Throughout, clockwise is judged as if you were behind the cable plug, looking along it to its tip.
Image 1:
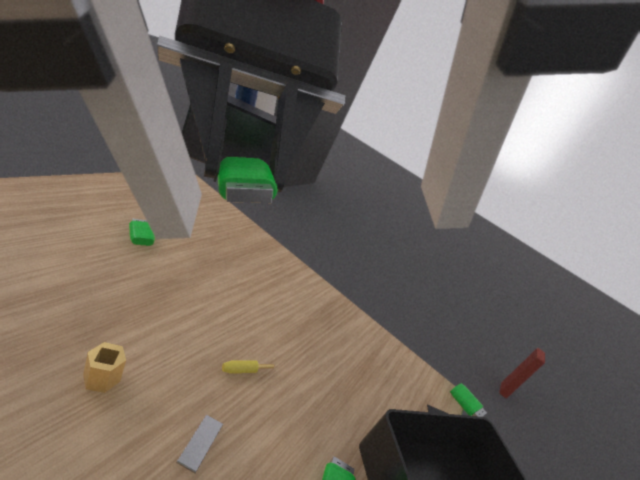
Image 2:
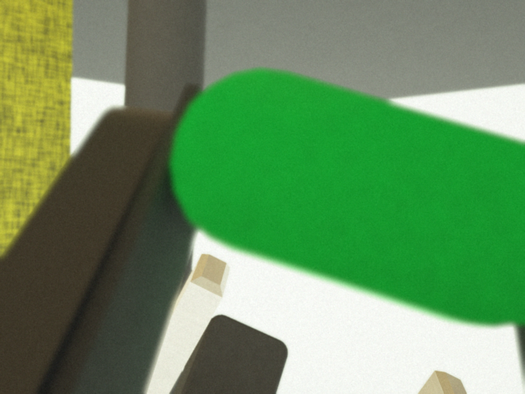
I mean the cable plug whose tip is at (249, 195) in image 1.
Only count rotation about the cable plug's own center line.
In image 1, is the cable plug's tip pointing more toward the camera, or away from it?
toward

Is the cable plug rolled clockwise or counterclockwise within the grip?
clockwise
